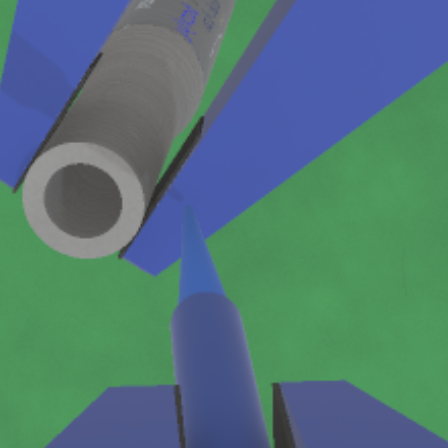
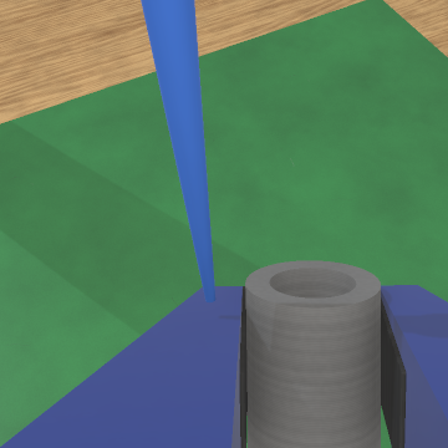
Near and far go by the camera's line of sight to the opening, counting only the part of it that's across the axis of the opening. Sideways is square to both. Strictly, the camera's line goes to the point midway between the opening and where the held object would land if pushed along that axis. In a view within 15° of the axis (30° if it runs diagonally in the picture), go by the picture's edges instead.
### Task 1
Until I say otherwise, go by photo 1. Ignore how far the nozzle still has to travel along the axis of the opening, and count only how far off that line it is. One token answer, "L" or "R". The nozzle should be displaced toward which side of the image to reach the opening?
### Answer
L

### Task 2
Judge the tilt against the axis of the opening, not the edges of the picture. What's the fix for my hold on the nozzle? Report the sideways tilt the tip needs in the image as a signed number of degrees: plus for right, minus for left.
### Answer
7°

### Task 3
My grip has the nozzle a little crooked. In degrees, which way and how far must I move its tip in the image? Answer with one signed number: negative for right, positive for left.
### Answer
-7°

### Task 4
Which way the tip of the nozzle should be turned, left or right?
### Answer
It should be turned to the right.

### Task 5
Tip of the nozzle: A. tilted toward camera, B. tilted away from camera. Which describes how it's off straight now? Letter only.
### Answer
B

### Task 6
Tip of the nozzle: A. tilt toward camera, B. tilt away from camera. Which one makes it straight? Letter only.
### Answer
A

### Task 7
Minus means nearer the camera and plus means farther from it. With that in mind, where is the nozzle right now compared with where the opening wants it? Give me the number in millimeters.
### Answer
-6 mm

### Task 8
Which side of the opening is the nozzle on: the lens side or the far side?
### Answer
the lens side
